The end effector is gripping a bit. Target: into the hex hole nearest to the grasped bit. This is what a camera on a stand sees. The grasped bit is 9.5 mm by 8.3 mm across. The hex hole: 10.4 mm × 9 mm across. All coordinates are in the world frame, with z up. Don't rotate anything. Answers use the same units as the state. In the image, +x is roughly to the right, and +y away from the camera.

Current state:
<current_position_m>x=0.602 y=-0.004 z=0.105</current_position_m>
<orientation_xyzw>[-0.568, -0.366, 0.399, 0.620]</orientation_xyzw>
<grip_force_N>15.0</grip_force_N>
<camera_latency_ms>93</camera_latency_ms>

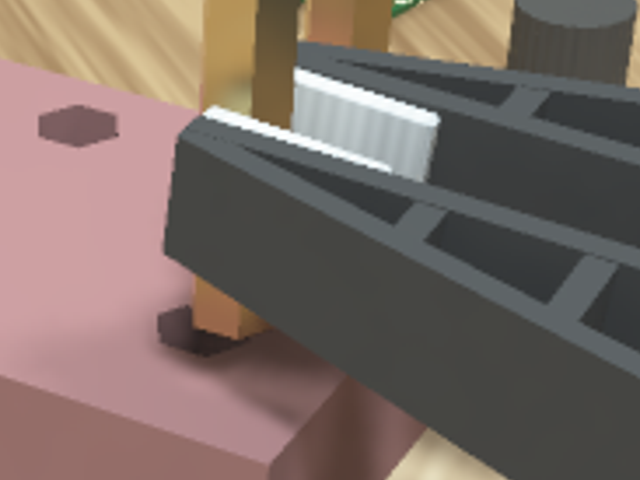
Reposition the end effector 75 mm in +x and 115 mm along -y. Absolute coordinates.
x=0.677 y=-0.119 z=0.105

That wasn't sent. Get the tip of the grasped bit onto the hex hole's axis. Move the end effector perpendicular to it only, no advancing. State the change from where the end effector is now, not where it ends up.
x=-0.003 y=0.002 z=0.000
